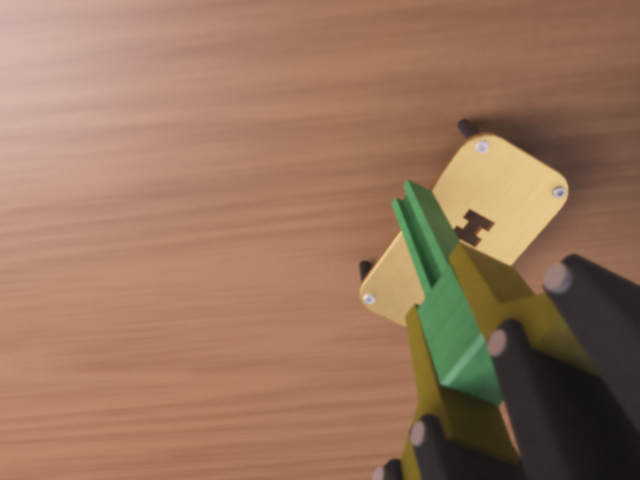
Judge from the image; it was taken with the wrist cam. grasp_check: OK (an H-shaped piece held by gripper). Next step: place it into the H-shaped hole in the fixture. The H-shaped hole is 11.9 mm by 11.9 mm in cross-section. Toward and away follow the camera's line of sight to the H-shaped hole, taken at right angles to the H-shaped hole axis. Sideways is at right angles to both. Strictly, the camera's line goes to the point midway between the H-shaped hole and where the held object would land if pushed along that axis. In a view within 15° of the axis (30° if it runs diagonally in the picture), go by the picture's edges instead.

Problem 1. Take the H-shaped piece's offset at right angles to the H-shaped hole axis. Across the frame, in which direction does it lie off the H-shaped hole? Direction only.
left

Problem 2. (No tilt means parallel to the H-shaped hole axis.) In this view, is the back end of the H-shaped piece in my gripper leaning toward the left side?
No

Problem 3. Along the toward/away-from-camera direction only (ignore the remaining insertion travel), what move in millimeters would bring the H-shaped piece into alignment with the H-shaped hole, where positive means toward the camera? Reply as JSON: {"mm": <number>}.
{"mm": -22}
